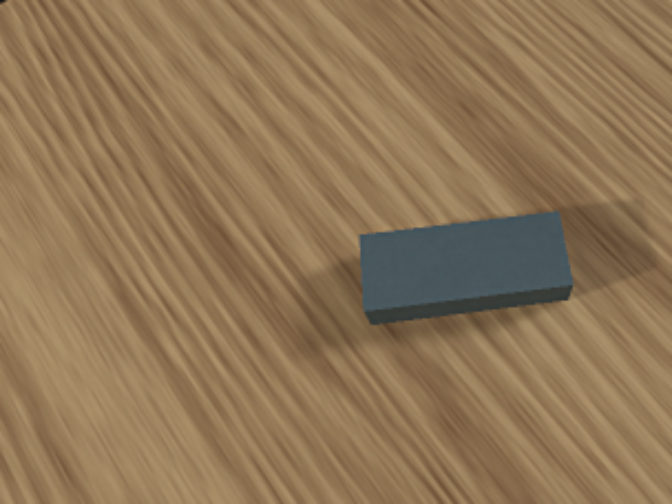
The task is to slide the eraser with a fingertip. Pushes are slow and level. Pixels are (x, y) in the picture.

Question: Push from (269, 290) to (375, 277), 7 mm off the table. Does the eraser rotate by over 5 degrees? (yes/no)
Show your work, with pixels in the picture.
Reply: In the picture, it goes mostly right.
The center of mass is at (465, 267).
The push's line passes through the center of mass.
Pushing right, through the center of mass, slides it with almost no turn.
Answer: no
